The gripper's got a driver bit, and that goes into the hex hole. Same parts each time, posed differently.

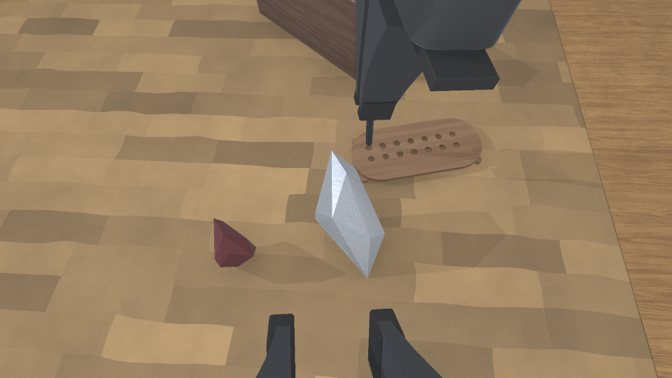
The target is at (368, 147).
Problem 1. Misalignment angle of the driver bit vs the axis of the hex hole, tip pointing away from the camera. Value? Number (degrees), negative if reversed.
0
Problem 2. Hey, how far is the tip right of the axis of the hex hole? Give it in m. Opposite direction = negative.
0.0000
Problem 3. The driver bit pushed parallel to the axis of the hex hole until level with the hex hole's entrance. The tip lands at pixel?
(368, 147)
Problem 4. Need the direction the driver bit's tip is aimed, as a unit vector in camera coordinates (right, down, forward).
[0.05, 0.48, 0.88]

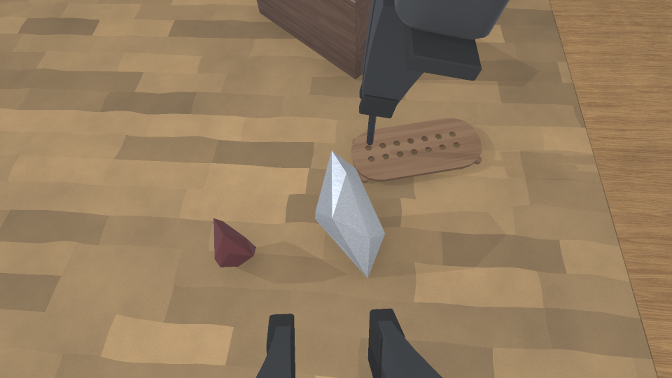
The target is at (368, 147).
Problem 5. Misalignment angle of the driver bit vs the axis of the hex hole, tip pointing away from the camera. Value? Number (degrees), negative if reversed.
-3
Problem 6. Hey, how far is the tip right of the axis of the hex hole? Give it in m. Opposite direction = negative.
0.0005
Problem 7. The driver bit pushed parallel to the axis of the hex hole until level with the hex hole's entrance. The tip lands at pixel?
(369, 150)
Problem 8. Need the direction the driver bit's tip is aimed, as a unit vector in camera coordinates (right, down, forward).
[0.01, 0.53, 0.85]

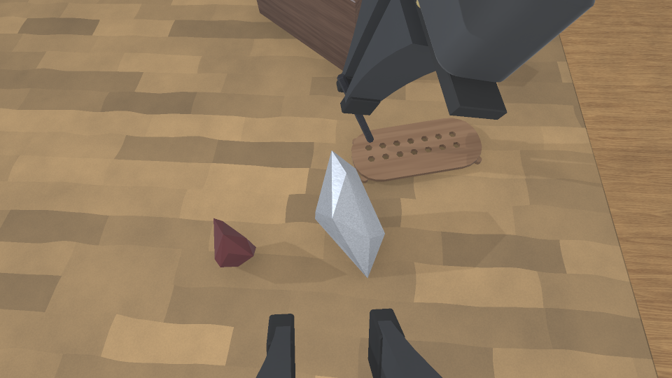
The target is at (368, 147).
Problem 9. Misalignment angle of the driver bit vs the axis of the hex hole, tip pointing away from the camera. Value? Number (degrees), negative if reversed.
-6
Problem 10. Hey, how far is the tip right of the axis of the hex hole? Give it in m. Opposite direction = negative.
0.0012
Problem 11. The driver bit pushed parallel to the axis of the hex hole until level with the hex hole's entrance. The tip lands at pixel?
(370, 147)
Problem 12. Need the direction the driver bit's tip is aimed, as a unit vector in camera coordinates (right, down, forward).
[0.37, 0.55, 0.74]

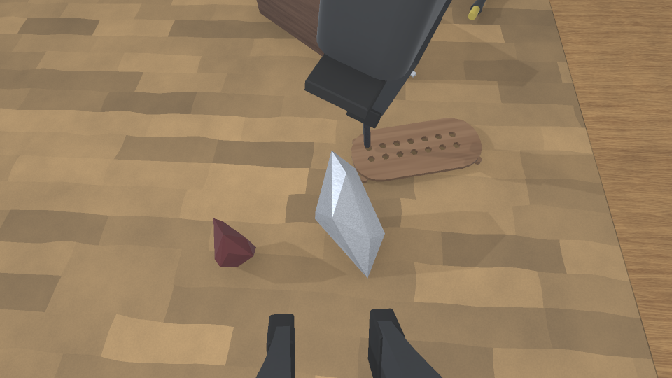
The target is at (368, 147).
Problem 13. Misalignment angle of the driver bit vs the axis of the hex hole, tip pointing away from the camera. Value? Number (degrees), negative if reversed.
-1
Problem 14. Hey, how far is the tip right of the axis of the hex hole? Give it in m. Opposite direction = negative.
-0.0011
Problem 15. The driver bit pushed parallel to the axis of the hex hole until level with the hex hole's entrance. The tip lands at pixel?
(367, 148)
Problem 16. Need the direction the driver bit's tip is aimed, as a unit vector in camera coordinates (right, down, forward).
[0.09, 0.49, 0.87]

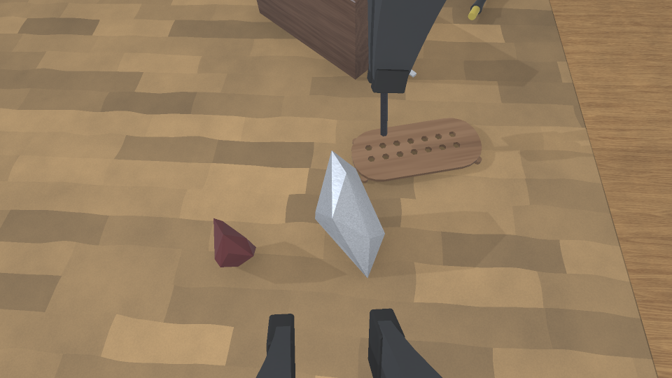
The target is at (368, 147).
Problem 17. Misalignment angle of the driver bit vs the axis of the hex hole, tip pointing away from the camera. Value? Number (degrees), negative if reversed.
-17
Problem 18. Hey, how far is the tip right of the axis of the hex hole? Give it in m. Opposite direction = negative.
0.0098
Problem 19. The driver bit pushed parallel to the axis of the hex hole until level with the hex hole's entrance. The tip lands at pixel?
(382, 145)
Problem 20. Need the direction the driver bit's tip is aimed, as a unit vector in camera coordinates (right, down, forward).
[0.08, 0.72, 0.69]
